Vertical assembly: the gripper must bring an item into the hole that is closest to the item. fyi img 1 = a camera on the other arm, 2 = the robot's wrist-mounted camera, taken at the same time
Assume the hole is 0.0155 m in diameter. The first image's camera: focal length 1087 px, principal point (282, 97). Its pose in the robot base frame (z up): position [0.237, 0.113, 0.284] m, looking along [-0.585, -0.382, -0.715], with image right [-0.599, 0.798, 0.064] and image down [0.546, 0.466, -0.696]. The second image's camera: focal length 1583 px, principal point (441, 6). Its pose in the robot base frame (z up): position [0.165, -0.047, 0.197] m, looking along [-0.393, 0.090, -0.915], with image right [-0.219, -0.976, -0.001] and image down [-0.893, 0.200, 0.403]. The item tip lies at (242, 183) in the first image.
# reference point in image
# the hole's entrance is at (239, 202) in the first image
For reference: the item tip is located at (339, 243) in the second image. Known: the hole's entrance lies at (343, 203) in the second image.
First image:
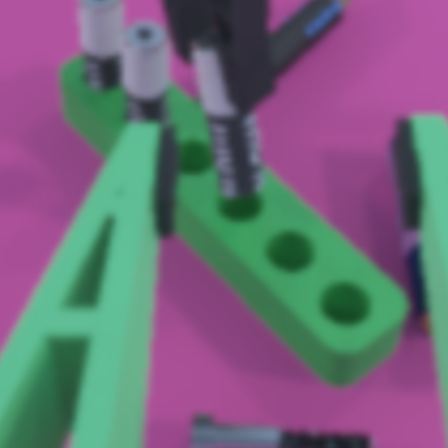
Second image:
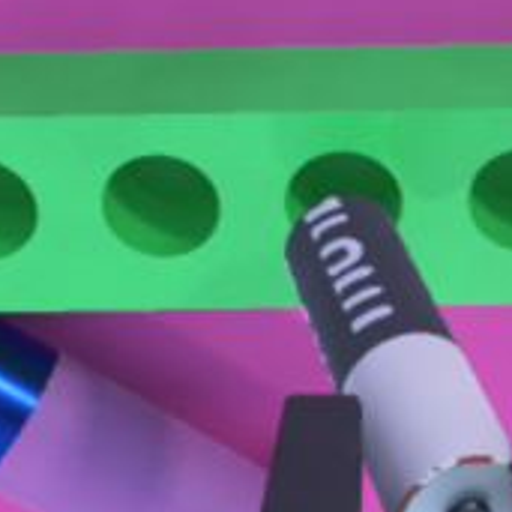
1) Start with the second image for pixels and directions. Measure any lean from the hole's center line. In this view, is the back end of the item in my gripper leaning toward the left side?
No

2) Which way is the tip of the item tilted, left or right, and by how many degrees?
Left, 18 degrees

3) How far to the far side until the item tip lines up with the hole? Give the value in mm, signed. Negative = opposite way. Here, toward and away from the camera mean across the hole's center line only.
0

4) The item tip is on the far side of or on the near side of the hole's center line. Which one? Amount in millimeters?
0 mm
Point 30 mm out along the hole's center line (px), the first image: (243, 138)
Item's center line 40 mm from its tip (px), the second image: (434, 450)
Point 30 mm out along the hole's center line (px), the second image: (328, 341)
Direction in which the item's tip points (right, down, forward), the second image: [-0.30, -0.40, 0.87]
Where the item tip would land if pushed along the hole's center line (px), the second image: (343, 206)
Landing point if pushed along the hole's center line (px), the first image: (240, 202)
